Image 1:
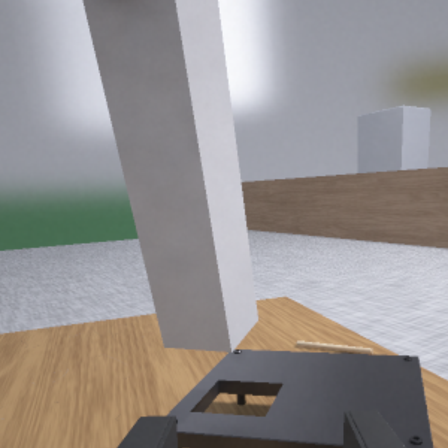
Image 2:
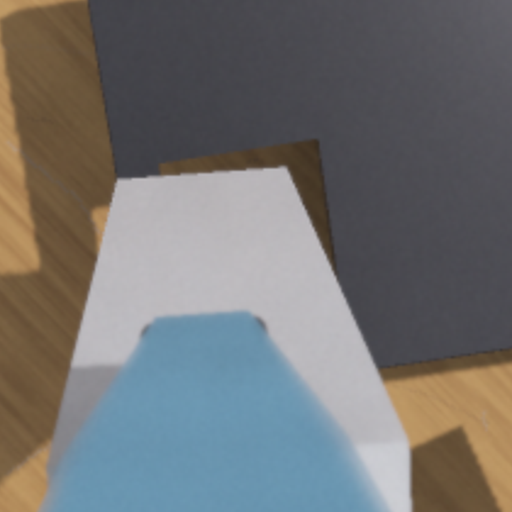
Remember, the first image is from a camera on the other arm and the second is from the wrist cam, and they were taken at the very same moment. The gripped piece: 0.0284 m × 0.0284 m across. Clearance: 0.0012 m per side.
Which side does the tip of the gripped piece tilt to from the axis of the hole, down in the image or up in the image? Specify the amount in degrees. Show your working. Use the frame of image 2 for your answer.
Tip at [207, 255]
30 mm back along its center line: [211, 304]
If it were straight, that would be at [209, 274]
The difference has a component of 30.4 px down in the image
At about 6.71 px/mm, that's 30.4 / 6.71 = 4.5 mm
Its back end leans asin(4.5 / 30) = 9° that way, so its tip points up in the image
=> up, 9 deg
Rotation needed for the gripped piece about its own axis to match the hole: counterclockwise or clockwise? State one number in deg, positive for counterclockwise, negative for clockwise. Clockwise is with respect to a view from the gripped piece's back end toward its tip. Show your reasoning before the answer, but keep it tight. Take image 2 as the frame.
Across its tip, its midline runs from [124, 261] to [290, 249]
Matched to the hole, that would run from [125, 267] to [289, 242]
So it's rolled about 5° clockwise
=> 5
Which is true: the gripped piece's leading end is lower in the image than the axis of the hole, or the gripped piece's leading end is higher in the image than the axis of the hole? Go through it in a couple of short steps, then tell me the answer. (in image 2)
Tip at [207, 255], hole at [250, 231]
Gap along the axis ≈ 28.1 mm
Pushed straight in, it lands at [205, 241]
Its miss has a component of 10.8 px down in the image
Scale that way ≈ 5.2 px/mm
Offset = 10.8 / 5.2 = 2.1 mm
=> lower
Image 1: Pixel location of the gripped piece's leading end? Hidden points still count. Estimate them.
[213, 333]
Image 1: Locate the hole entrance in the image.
[239, 396]
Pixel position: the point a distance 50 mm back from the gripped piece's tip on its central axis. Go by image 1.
[191, 207]
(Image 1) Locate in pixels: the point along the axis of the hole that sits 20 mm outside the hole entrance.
[236, 352]
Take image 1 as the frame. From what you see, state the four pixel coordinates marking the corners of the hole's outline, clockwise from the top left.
[218, 379], [283, 383], [265, 416], [189, 411]
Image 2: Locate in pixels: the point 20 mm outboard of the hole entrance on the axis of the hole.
[254, 239]
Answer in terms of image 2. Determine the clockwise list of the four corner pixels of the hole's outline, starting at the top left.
[158, 163], [318, 138], [340, 297], [183, 321]
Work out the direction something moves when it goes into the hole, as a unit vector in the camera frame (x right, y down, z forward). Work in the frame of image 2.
[0.02, -0.14, 0.99]
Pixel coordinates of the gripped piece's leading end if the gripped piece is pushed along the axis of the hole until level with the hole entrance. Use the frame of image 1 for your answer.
[219, 396]
